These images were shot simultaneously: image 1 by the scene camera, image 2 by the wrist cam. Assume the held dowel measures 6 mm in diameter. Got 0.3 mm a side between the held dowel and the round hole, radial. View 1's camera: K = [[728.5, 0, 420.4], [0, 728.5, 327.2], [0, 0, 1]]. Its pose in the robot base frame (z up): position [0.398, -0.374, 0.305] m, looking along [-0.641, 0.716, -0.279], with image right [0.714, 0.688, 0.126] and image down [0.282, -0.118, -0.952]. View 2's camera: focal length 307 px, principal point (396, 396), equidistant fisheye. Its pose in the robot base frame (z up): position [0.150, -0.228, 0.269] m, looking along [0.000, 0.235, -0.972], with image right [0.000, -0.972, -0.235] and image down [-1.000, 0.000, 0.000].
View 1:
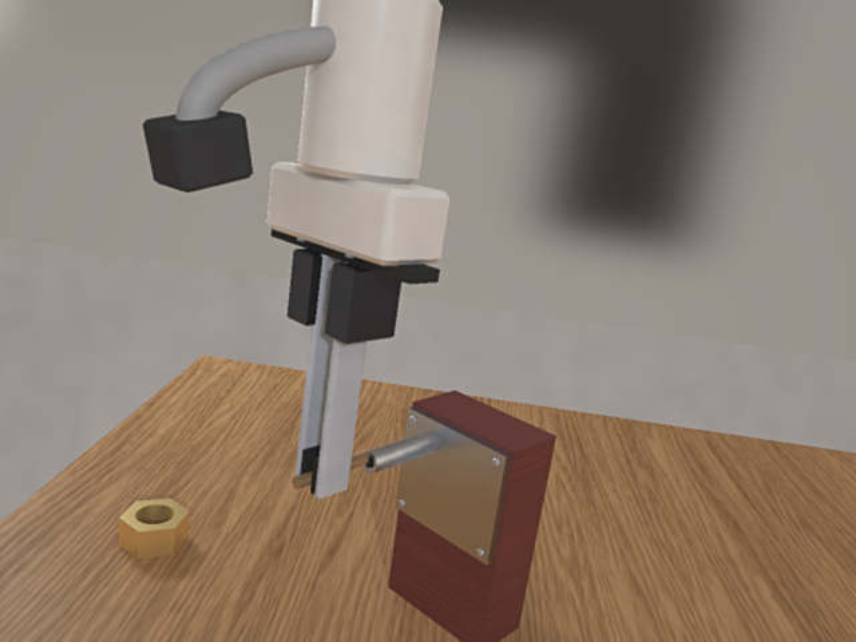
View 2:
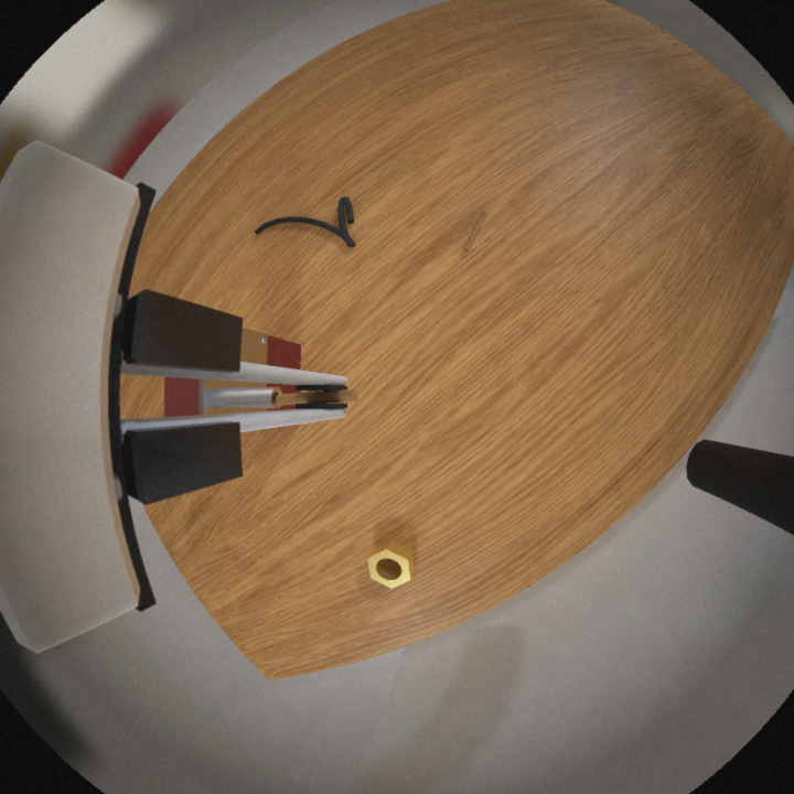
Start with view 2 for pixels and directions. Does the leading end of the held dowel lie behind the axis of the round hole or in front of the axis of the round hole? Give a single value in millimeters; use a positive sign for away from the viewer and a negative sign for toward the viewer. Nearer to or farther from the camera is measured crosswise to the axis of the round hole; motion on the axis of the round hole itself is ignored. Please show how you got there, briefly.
View 2: tip at (278, 399), round hole at (277, 397)
View 1: tip at (364, 458), round hole at (369, 462)
Let g be the gap along the axis, d the offset away from view 2's camera, and s the offset downward in view 2
s ≈ 1.1 mm
In view 2 it looks 0.6 mm out along the axis: 0.81 g + 0.59 d = 0.6
In view 1 it looks -2.9 mm across the axis (down is positive): 0.8 d - 0.59 s = -2.9
Solving: g = 2.8 mm, d = -2.8 mm
Final answer: -2.8
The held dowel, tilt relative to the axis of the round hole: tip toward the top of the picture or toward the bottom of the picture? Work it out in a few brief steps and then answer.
Tip at (278, 399)
30 mm back along its center line: (325, 396)
If it were straight, that would be at (326, 400)
The difference has a component of 3.2 px toward the top of the picture
At about 1.96 px/mm, that's 3.2 / 1.96 = 1.6 mm
Its rear end leans asin(1.6 / 30) = 3° that way, so its tip points toward the bottom of the picture
Final answer: Down
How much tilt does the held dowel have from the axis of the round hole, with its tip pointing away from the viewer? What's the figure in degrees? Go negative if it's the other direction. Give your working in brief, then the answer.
If it were straight, the held dowel would be seen about 54° from end-on
It's seen about 54° from end-on
Its rear end leans 54 - 54 = 0°
Final answer: 0
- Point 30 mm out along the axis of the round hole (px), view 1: (324, 477)
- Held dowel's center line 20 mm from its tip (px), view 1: (336, 468)
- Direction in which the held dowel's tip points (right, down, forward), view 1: [0.65, -0.12, 0.75]
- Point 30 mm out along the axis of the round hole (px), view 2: (323, 397)
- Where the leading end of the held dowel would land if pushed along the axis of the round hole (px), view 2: (274, 399)
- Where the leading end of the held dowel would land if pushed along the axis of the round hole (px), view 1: (368, 457)
